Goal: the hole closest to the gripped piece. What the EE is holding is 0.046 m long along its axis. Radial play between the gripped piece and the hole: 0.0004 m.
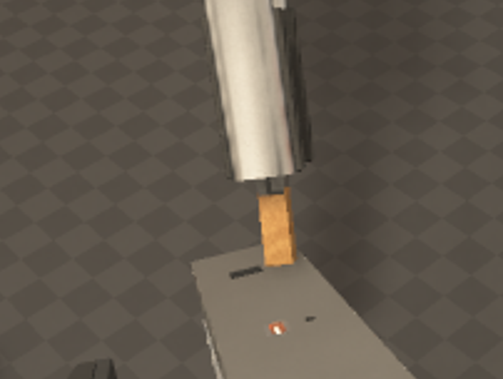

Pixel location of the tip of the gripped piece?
(281, 263)

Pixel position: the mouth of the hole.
(245, 271)

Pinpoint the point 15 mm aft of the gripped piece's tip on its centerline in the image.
(275, 204)

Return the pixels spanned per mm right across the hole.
3.9

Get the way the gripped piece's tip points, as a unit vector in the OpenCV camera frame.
[0.10, 0.99, 0.10]

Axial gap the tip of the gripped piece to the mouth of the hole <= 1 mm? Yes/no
yes

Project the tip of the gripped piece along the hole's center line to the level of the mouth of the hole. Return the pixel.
(282, 266)

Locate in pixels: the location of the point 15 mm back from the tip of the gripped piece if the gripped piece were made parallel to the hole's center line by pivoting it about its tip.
(268, 206)

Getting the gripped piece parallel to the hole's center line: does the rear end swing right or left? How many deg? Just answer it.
left, 6.6 deg

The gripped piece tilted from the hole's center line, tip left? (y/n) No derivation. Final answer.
yes

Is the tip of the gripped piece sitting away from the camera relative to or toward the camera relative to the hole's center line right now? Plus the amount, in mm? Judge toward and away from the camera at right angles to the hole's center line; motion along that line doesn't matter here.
Hard to tell from this view: somewhere between 8.0 mm toward and 5.0 mm away. A closer look or another angle would help.

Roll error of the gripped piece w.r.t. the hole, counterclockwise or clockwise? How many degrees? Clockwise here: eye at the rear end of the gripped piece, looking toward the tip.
Unclear from this view: probably between 49.0 deg clockwise and 6.0 deg clockwise. A closer look or another angle would help.

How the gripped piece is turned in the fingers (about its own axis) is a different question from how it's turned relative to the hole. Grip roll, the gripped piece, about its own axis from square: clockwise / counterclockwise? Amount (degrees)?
Can't tell exactly from this view: probably between 25.0 deg clockwise and 18.0 deg counterclockwise. I'd look again from closer, or from another side.
